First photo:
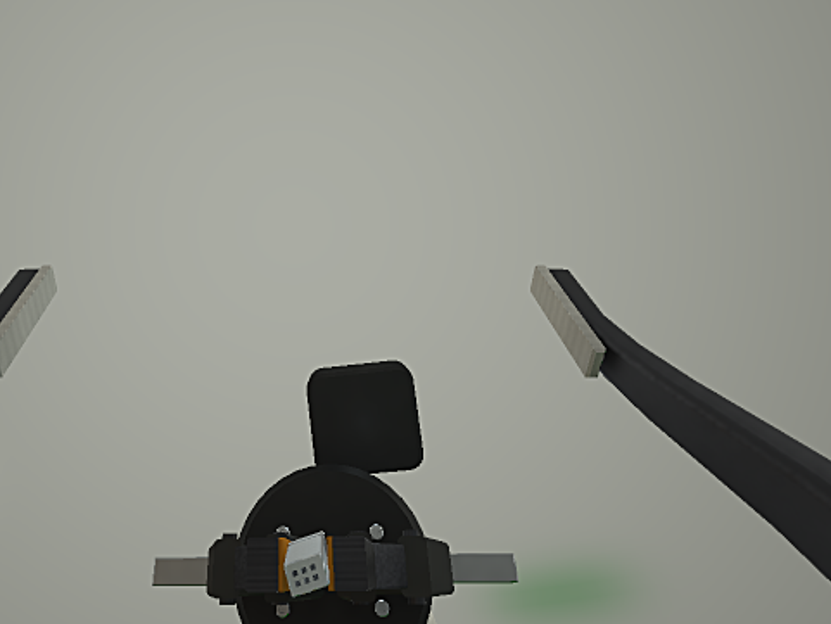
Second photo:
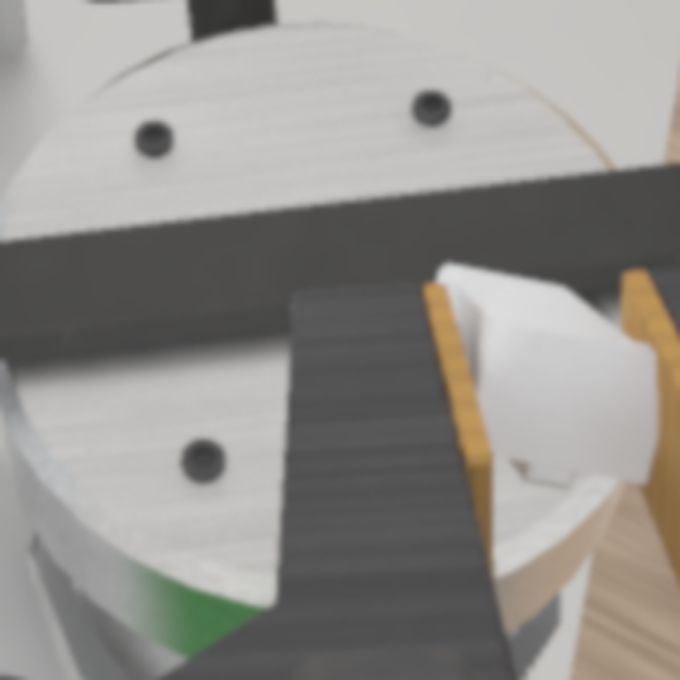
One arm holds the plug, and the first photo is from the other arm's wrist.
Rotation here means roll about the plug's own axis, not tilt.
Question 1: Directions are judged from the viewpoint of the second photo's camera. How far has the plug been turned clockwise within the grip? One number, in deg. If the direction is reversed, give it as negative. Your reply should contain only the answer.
15.7

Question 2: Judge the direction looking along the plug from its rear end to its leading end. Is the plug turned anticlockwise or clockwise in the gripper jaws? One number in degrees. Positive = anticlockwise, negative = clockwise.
-15.7

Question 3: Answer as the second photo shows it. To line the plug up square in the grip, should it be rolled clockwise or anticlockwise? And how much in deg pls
Anticlockwise, 15.7°
